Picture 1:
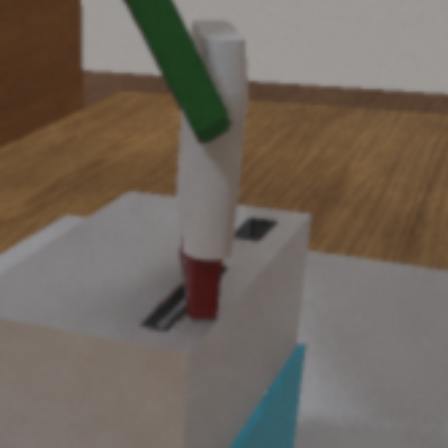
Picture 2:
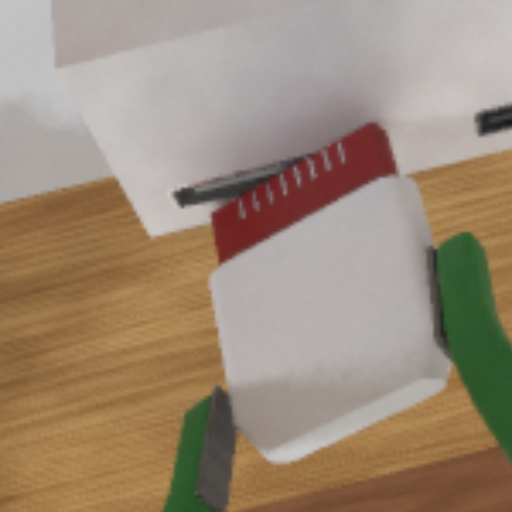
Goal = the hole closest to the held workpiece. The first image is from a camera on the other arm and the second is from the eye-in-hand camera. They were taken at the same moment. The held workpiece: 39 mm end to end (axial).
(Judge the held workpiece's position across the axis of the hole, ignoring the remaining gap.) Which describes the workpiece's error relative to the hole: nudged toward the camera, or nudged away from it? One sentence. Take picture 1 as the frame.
It's nudged away from the camera.
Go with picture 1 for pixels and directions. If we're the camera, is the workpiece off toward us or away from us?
away from us
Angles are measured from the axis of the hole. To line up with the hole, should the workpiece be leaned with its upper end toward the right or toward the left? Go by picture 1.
Its upper end should be leaned toward the left.
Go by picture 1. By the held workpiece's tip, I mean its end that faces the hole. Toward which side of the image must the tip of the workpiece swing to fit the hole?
Right
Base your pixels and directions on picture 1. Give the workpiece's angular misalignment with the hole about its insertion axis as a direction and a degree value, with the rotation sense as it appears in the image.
anticlockwise 23.9 deg
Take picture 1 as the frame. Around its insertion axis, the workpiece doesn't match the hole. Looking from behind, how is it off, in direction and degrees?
Counter-clockwise by 23.9°
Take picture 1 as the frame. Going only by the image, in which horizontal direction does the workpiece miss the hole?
Rightward
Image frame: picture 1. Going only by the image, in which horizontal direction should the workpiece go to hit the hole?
Leftward
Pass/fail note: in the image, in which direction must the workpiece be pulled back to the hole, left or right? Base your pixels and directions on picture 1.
Left
